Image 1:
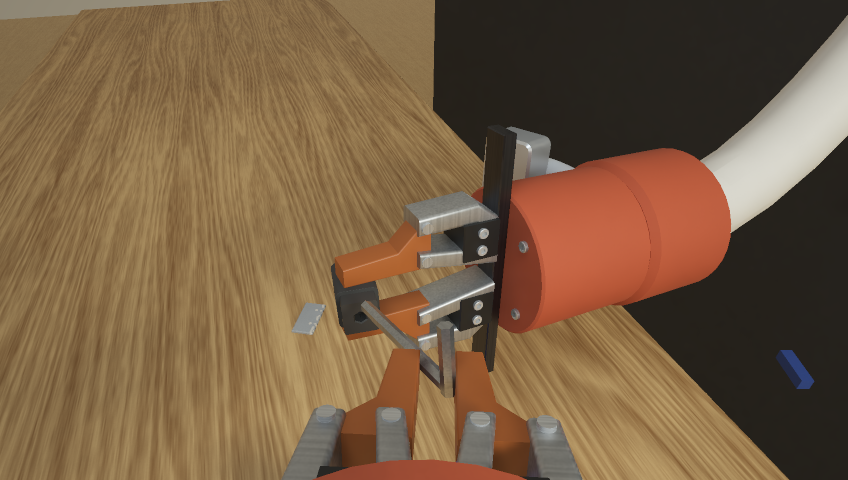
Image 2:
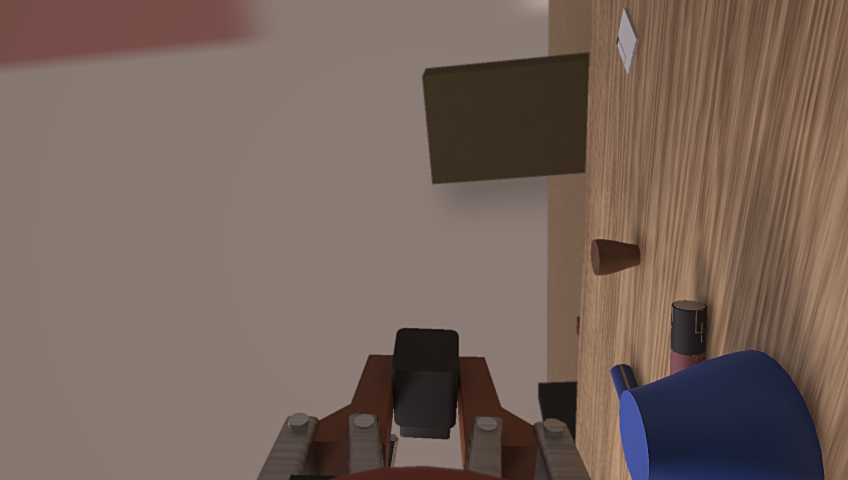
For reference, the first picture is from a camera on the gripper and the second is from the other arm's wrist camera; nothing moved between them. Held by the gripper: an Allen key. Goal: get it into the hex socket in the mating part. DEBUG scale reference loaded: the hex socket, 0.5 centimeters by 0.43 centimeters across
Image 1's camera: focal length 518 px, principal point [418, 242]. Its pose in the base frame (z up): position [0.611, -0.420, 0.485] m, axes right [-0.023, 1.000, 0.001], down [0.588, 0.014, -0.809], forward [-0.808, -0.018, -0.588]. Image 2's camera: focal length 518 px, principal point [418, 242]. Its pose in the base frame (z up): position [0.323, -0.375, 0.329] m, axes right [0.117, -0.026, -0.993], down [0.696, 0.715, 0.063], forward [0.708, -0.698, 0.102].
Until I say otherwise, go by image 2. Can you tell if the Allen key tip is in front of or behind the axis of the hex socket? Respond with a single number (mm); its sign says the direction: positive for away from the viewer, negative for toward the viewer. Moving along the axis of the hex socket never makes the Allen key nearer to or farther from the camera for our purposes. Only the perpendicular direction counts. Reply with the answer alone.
-0.8
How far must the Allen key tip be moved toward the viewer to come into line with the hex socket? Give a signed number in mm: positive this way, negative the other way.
-0.8
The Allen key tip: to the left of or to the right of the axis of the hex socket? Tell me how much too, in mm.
Left, 10.4 mm
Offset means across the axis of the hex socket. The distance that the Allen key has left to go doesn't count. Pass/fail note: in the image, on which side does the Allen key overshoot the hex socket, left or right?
Left
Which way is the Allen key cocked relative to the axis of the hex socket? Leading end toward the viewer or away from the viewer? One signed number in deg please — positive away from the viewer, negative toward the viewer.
16
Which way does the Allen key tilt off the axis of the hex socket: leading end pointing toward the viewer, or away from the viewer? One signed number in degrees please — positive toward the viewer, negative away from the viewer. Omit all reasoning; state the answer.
-16
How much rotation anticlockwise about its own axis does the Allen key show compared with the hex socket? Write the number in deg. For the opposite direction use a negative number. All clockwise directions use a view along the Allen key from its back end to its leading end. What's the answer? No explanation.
-1
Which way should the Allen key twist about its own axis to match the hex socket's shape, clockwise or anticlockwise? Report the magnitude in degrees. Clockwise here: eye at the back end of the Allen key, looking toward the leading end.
Anticlockwise, 1°
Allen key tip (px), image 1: [365, 305]
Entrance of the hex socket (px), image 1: [360, 317]
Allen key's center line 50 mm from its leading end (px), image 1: [438, 376]
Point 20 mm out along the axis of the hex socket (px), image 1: [368, 352]
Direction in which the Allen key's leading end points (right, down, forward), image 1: [-0.49, -0.30, 0.82]
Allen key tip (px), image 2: [391, 437]
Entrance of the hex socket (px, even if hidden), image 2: [426, 419]
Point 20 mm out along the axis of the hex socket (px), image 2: [425, 462]
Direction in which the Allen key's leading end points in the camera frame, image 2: [0.16, -0.95, -0.25]
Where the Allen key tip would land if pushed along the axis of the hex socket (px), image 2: [390, 422]
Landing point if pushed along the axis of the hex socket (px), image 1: [363, 295]
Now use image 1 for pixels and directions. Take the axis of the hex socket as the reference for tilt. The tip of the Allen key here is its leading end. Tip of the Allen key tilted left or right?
Left
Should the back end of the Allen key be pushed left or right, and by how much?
Left, 17°
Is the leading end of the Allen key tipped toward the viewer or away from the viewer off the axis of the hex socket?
Away
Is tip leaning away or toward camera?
away
